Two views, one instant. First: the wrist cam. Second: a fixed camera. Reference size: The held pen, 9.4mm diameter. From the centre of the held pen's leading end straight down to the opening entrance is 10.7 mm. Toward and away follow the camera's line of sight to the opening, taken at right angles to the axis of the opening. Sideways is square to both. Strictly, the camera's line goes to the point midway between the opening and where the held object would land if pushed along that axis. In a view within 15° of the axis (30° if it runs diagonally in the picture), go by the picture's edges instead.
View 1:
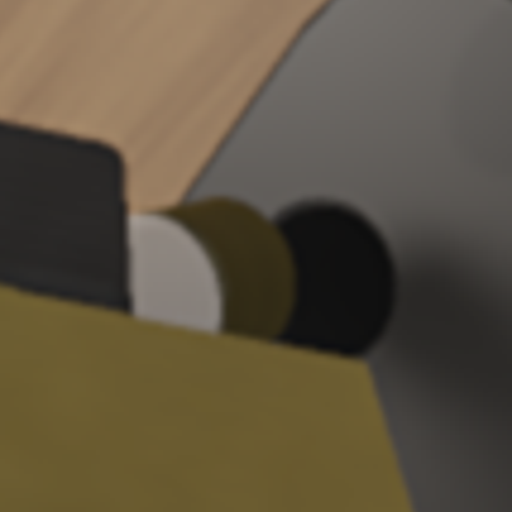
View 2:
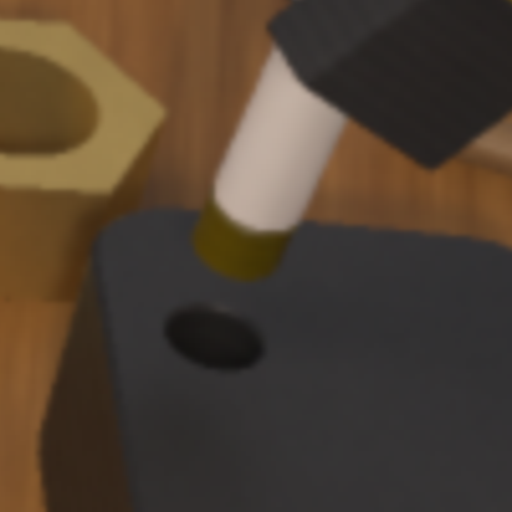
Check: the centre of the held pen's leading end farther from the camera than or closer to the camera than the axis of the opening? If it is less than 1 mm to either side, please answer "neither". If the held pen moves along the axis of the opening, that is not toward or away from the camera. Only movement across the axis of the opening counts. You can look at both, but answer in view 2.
neither
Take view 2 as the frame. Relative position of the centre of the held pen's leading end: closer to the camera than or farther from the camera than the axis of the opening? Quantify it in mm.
farther, 1 mm
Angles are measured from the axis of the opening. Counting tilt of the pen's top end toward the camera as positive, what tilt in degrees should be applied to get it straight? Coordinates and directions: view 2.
-6°
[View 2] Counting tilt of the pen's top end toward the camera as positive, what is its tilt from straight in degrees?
6°
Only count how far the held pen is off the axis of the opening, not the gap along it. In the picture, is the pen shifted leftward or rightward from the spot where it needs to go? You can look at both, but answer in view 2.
It's shifted leftward.
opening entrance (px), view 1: (320, 284)
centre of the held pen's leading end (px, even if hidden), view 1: (235, 273)
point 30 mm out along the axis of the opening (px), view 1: (38, 303)
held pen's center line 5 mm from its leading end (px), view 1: (186, 287)
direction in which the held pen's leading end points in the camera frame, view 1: [0.62, -0.12, 0.78]
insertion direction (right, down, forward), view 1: [0.59, 0.01, 0.81]
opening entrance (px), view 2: (215, 336)
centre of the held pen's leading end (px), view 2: (233, 253)
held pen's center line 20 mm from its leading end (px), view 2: (292, 122)
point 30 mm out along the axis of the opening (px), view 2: (284, 115)
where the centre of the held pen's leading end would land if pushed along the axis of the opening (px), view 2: (209, 330)
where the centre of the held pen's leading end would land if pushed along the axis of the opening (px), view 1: (323, 268)
